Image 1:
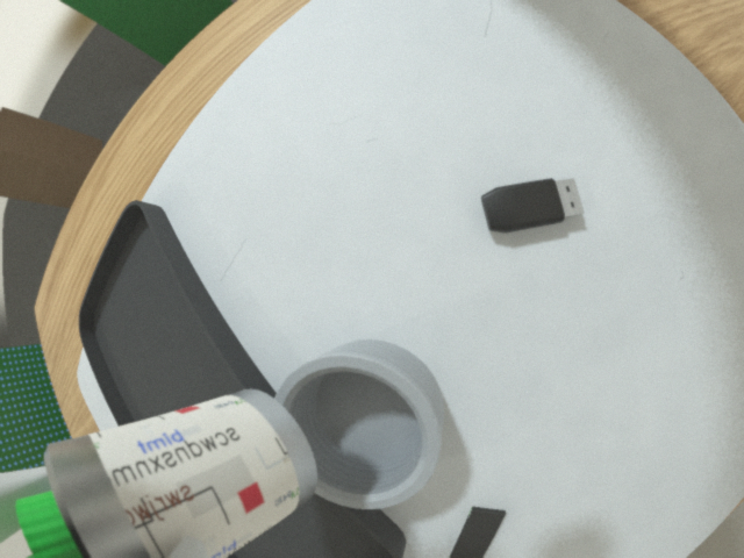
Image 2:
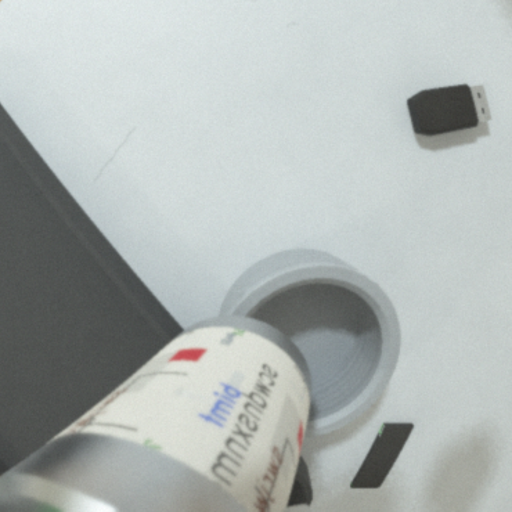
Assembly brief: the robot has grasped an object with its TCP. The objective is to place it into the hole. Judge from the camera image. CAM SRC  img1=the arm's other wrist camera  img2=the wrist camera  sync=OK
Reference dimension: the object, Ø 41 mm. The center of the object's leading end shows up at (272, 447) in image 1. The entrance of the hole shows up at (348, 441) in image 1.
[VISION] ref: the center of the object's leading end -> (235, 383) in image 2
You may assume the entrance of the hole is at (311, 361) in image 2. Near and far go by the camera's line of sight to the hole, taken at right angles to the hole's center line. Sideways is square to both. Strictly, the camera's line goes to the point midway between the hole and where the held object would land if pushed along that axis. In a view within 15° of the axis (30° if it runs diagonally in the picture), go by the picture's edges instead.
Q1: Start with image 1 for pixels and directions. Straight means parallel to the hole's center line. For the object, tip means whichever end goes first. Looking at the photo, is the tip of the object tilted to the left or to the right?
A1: To the right.

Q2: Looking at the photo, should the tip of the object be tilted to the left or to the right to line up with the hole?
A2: To the left.

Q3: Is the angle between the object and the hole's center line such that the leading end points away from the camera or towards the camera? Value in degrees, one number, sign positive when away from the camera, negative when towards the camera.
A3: -11

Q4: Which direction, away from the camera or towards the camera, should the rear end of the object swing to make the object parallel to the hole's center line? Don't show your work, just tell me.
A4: Towards

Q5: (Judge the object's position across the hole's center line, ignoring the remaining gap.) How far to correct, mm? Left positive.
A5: -16.4 mm

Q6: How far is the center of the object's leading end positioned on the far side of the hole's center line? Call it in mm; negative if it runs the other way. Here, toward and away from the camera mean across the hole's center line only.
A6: 15.6

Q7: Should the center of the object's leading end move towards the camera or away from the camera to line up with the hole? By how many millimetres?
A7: Towards, 15.6 mm
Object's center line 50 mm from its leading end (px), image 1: (132, 511)
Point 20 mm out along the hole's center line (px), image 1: (325, 472)
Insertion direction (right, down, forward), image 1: [0.23, -0.01, 0.97]
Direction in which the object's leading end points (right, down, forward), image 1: [0.48, -0.04, 0.88]
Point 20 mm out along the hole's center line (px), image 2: (326, 395)
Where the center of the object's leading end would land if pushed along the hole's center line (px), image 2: (235, 365)
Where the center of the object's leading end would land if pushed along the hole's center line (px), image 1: (288, 434)
